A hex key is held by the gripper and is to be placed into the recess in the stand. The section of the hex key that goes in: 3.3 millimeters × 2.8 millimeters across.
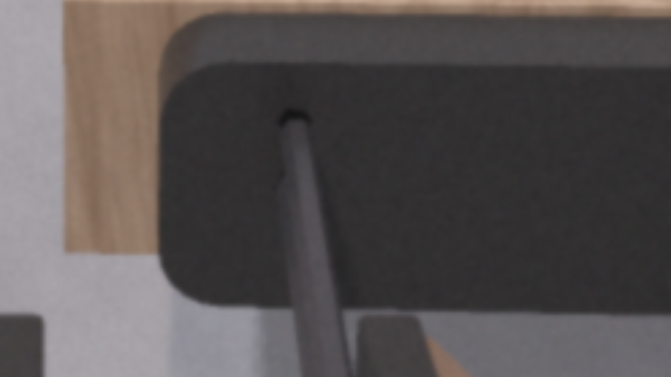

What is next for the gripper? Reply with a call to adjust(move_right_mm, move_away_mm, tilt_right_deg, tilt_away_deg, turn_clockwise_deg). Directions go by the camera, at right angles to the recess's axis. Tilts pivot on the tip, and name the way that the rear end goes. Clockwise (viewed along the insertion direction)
adjust(0.0, 0.0, 0, 0, 0)
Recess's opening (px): (294, 124)
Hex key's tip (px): (295, 132)
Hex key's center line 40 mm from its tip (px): (328, 340)
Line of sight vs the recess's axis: 26.9°
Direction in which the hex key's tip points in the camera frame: [0.06, -0.40, 0.91]
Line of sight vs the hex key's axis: 27.1°
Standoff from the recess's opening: 1.7 mm
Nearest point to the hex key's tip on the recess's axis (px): (296, 131)
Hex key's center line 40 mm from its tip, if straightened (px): (328, 340)
